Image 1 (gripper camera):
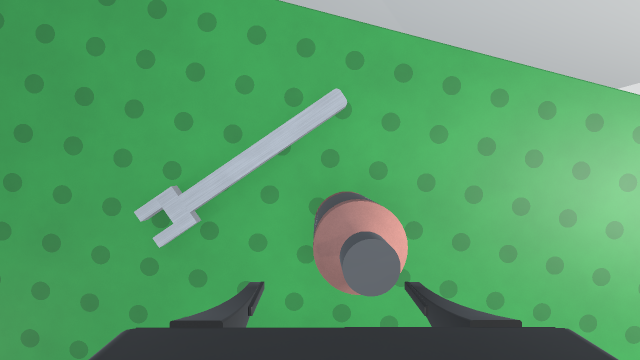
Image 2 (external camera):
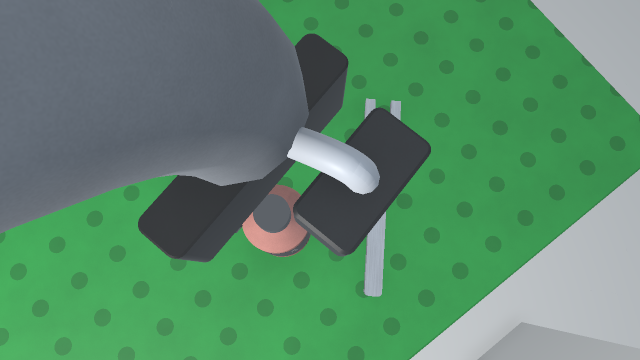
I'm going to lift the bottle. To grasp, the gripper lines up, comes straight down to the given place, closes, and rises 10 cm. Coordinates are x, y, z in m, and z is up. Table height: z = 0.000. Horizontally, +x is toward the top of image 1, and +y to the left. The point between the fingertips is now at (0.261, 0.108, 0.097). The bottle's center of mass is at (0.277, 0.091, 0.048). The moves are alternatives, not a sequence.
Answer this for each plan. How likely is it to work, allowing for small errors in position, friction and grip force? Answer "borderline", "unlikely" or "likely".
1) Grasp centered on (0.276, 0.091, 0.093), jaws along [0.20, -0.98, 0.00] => likely
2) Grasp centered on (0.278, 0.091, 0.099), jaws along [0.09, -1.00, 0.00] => likely
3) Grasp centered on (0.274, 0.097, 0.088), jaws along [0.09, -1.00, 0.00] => likely
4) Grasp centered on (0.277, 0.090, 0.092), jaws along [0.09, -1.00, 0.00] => likely
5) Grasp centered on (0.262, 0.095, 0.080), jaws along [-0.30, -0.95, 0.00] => borderline
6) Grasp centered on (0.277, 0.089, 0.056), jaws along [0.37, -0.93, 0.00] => likely
